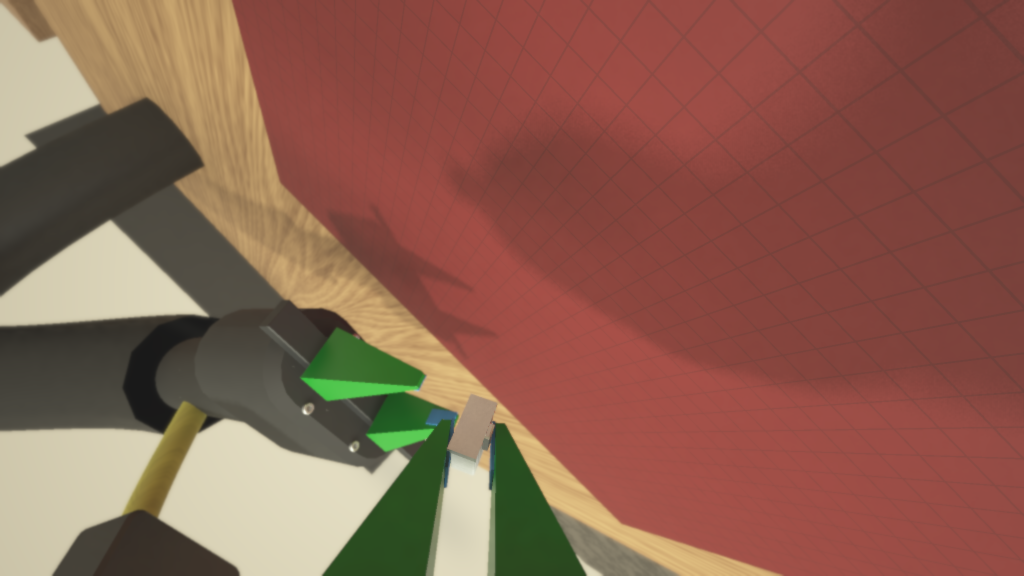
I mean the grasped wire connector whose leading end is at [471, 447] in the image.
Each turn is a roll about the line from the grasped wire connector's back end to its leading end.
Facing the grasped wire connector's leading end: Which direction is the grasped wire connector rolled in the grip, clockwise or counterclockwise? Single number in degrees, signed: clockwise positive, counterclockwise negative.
-17
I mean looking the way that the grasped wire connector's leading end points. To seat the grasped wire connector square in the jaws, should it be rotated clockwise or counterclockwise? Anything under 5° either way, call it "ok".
counterclockwise
